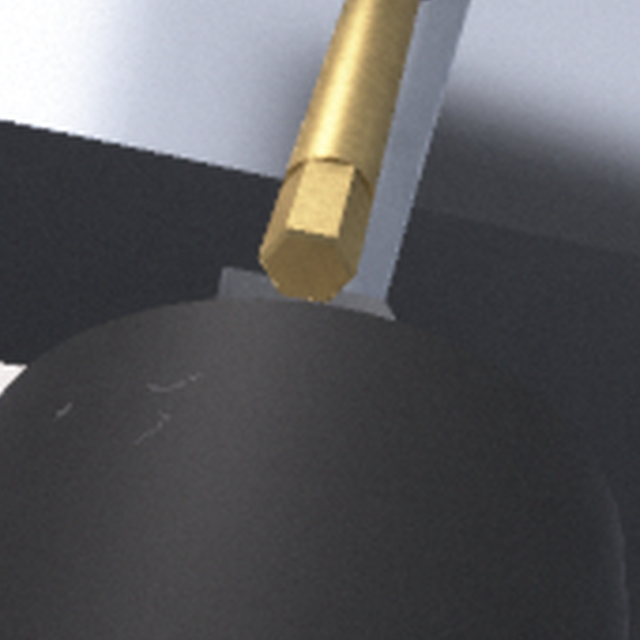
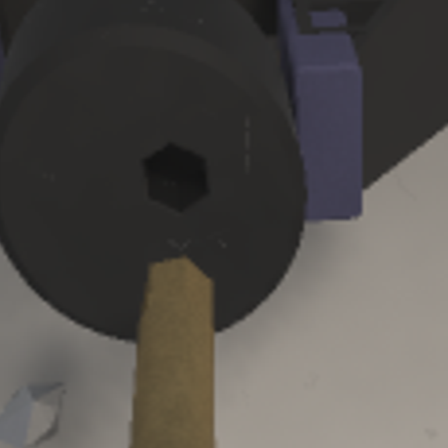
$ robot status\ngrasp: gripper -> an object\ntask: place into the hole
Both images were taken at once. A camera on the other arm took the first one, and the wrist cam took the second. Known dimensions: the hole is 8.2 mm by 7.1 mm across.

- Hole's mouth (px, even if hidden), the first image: (237, 499)
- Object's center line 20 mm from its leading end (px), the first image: (345, 132)
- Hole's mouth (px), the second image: (175, 179)
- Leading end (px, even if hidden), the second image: (177, 287)
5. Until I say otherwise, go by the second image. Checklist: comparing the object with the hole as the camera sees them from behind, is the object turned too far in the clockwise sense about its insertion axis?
Yes
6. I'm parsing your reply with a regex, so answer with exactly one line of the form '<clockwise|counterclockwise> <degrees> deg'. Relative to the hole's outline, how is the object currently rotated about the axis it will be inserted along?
clockwise 20 deg
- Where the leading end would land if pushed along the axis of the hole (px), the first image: (247, 518)
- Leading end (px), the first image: (306, 269)
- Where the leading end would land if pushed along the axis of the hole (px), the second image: (174, 193)
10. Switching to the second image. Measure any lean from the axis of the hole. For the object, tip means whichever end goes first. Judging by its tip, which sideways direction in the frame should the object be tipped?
Left
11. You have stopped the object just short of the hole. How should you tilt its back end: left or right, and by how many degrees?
Right, 2°
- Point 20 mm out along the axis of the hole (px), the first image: (289, 291)
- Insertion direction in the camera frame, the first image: [-0.03, 0.66, -0.75]
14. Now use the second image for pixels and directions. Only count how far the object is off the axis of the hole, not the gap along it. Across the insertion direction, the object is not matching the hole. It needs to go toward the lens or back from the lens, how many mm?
Toward the lens, 1.6 mm.
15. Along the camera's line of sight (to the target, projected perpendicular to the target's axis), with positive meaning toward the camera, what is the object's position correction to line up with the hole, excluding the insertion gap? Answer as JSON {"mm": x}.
{"mm": 1.6}
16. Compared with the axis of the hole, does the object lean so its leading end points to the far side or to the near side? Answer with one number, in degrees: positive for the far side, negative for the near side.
0
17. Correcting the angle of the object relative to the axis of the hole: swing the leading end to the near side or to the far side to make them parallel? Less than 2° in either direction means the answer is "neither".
neither
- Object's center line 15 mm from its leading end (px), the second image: (175, 357)
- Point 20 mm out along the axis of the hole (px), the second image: (178, 252)
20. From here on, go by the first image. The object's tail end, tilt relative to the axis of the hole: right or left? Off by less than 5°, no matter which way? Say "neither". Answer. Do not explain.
neither
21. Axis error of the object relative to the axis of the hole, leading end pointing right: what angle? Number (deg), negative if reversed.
-1
